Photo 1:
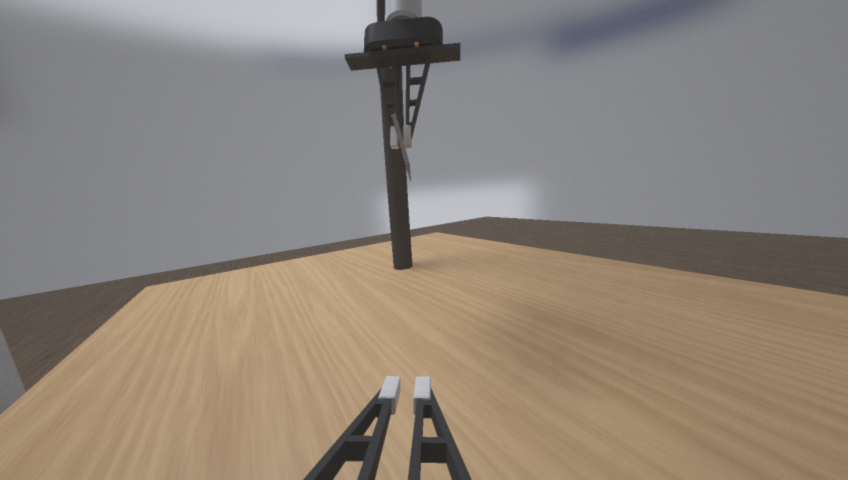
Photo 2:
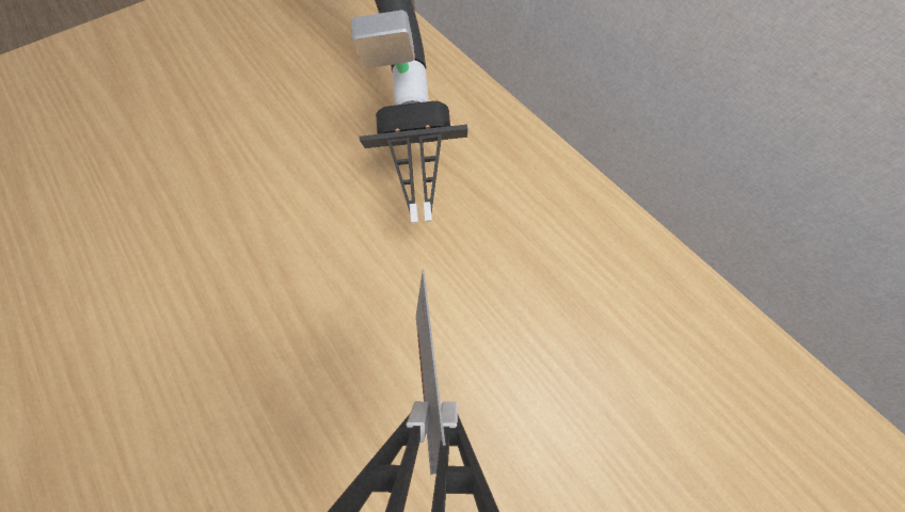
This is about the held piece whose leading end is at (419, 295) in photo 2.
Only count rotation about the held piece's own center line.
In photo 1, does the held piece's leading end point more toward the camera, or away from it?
Toward

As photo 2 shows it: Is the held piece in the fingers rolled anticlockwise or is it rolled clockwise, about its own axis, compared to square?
Clockwise

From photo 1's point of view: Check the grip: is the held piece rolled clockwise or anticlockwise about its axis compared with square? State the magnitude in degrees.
Anticlockwise, 11 degrees
